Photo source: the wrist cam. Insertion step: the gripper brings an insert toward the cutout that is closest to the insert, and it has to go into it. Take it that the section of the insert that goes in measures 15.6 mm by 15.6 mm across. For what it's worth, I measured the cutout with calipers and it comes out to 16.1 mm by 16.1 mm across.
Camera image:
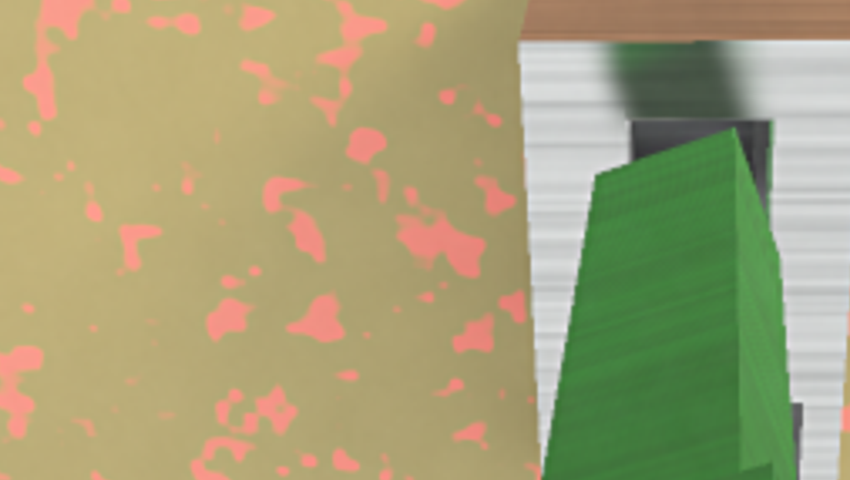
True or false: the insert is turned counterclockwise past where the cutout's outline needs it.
True
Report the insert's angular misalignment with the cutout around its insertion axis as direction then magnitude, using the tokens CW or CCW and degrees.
CCW 20
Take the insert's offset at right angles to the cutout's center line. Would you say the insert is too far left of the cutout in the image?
Yes
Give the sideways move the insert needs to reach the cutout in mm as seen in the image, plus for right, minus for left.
+1 mm
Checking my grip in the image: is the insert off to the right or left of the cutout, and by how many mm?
Left, 1 mm
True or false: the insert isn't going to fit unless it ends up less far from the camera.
False
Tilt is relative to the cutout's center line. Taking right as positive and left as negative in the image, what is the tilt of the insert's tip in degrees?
2°
